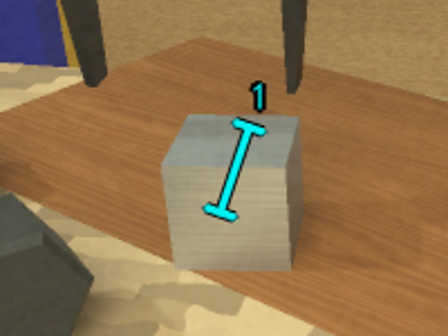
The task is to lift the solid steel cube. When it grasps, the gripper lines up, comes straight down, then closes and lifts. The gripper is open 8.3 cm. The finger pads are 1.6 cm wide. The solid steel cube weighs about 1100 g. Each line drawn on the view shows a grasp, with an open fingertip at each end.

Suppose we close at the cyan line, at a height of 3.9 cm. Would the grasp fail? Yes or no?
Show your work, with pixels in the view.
Open fingertips: [220, 212] and [249, 127]
Way in: clear.
The fingers overlap it by 1.3 cm from their tips.
Width at the pads: 5.2 cm
Once gripped, the pads press on it head-on.
Weight: about 1100 g
Center of mass: [238, 190], 0.1 cm horizontally from the middle of where it's gripped
The pads can hold that.
Answer: No
